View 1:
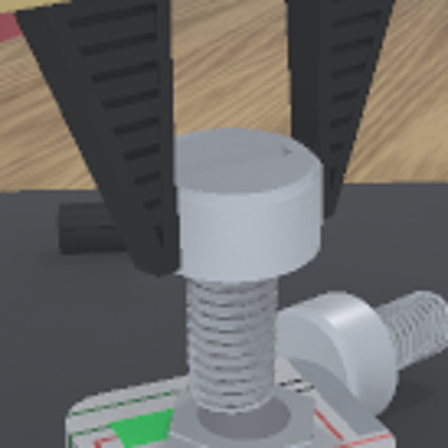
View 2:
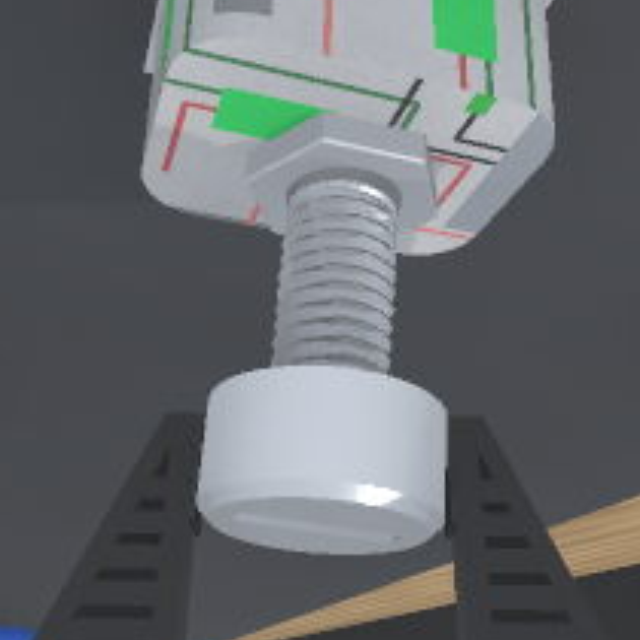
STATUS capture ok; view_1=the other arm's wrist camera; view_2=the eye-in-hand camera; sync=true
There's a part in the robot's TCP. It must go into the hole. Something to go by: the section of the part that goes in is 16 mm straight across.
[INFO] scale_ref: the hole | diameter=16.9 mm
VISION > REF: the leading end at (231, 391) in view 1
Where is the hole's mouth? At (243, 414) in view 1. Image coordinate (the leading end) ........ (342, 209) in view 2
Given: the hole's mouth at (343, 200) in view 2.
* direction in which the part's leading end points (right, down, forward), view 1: [-0.04, 0.90, 0.42]
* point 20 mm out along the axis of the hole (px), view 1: (249, 316)
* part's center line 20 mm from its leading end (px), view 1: (232, 294)
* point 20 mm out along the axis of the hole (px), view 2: (341, 326)
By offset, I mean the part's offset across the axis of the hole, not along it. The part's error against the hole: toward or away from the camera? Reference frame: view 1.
Away
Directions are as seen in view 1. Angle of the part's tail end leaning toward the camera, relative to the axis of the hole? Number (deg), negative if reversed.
1
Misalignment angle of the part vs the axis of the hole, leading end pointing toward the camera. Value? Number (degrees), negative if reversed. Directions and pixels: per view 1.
-1
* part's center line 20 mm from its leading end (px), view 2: (332, 338)
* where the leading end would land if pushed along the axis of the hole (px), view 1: (231, 407)
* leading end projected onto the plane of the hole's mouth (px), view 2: (342, 188)
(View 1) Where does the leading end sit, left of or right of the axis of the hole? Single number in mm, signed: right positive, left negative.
-2.3
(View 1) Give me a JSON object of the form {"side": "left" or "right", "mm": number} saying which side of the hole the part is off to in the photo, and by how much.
{"side": "left", "mm": 2.3}
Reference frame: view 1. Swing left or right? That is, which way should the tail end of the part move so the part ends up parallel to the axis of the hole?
right
